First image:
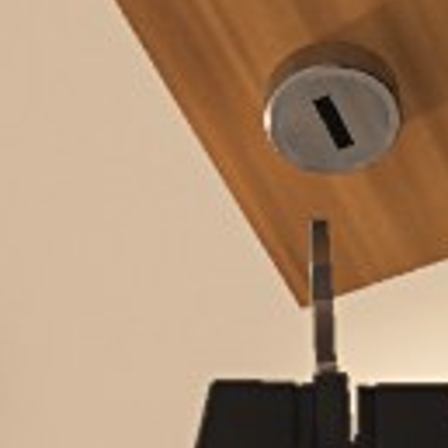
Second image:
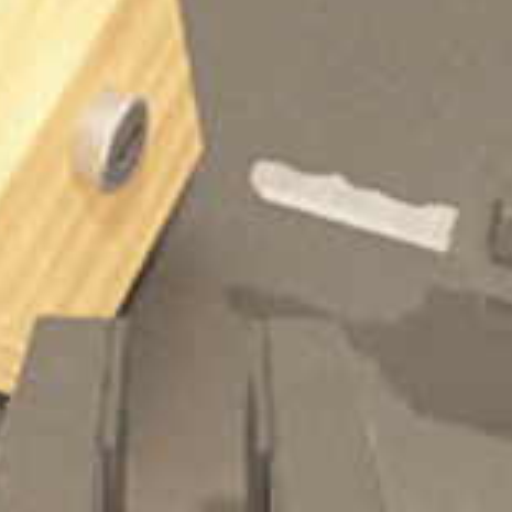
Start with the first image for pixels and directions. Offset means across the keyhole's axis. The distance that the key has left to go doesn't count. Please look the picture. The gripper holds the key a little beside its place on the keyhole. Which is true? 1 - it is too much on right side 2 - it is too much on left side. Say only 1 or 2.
2
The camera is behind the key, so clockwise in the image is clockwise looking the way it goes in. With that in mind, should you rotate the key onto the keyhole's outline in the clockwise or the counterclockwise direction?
Rotate it in the counterclockwise direction.
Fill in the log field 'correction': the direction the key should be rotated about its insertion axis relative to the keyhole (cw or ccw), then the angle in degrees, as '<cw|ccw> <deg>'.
ccw 24
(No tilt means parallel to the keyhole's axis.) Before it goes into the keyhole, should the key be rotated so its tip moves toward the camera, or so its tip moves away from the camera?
It should be rotated so its tip moves toward the camera.
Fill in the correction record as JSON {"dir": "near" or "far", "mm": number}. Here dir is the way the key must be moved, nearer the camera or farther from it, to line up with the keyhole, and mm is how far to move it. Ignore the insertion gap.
{"dir": "far", "mm": 1.0}
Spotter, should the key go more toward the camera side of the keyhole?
No
